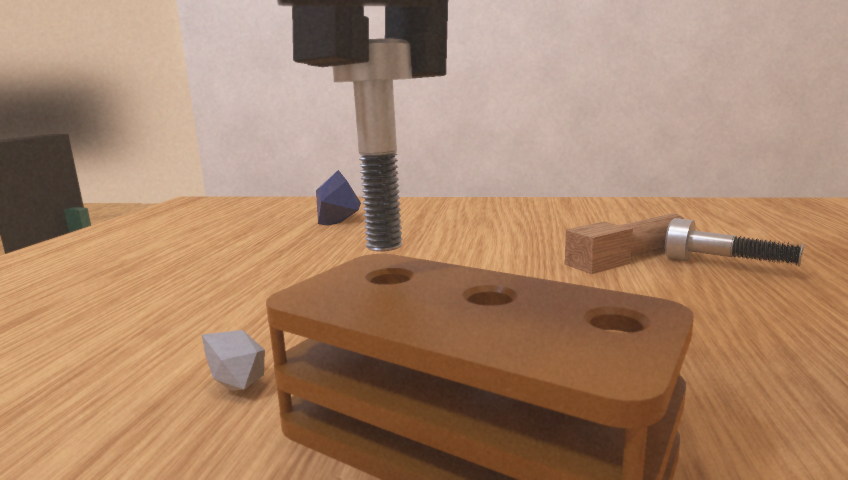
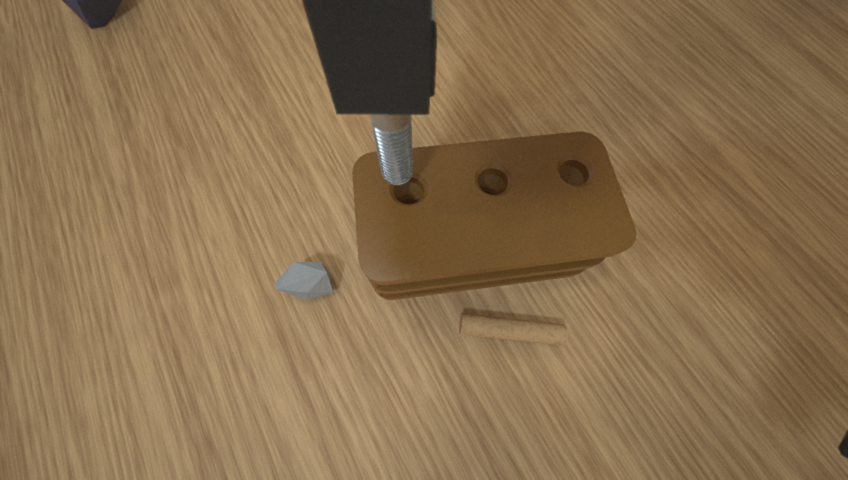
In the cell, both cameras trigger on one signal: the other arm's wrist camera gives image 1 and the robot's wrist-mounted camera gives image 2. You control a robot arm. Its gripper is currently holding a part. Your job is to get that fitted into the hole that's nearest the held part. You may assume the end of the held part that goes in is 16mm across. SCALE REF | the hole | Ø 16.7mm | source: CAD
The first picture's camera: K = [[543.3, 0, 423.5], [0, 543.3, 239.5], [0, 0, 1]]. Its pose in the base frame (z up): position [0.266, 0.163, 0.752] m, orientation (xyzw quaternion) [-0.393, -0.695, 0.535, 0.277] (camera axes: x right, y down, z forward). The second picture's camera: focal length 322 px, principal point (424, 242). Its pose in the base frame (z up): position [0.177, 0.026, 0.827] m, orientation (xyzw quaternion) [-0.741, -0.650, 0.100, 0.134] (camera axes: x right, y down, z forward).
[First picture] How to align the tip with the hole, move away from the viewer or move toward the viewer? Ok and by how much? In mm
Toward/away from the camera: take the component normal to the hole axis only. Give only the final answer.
6.1 mm toward
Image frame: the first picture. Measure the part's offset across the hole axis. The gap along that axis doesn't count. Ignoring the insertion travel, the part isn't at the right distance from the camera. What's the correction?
Bring it closer to the camera.
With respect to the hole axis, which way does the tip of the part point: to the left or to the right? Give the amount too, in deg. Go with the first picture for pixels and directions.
1° right
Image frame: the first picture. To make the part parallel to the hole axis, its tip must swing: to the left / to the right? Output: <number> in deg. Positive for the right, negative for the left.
-1
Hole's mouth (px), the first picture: (389, 275)
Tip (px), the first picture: (384, 246)
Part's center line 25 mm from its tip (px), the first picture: (380, 188)
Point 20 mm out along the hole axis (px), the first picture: (387, 229)
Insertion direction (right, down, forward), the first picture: [0.04, 0.96, 0.27]
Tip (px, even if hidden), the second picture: (397, 171)
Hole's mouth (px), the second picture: (408, 188)
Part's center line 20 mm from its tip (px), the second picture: (394, 147)
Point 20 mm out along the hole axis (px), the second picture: (407, 168)
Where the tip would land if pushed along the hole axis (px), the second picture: (398, 183)
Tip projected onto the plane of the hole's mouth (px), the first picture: (385, 271)
